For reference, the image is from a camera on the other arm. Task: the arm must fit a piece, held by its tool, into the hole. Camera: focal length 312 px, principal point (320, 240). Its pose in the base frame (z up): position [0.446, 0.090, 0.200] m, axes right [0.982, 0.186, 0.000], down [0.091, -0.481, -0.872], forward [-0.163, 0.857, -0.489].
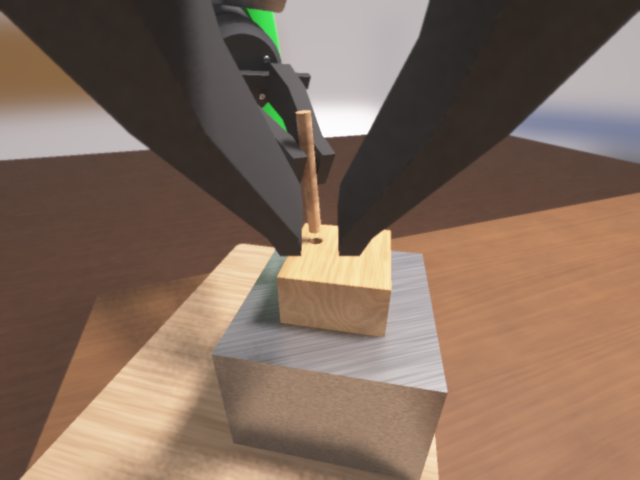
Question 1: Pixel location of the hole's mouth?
(315, 240)
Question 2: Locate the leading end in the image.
(315, 230)
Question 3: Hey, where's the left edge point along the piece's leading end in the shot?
(308, 230)
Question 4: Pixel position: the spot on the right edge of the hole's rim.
(322, 240)
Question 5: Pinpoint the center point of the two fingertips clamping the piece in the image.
(310, 171)
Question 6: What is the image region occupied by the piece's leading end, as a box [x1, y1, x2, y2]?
[308, 227, 321, 233]
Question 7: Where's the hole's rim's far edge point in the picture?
(315, 237)
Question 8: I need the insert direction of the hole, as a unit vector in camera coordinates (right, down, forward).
[0.00, 0.87, 0.49]
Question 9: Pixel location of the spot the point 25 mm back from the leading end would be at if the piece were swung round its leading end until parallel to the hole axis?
(314, 194)
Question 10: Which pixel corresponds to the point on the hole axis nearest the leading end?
(315, 230)
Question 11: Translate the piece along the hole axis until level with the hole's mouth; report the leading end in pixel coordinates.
(315, 240)
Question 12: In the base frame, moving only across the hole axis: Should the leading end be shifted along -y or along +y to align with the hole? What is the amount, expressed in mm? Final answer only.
0 mm
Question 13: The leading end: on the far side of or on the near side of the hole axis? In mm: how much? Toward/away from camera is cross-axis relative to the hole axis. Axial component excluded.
0 mm
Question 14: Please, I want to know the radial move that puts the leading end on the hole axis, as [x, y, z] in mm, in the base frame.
[0.3, -0.1, 0.0]
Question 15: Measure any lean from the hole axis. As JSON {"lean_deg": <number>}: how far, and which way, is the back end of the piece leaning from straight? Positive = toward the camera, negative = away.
{"lean_deg": 3}
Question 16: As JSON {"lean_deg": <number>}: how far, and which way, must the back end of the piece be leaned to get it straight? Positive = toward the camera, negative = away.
{"lean_deg": -3}
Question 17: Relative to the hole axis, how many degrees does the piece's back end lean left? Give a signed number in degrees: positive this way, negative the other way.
4
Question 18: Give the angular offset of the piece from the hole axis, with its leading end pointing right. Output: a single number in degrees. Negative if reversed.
4
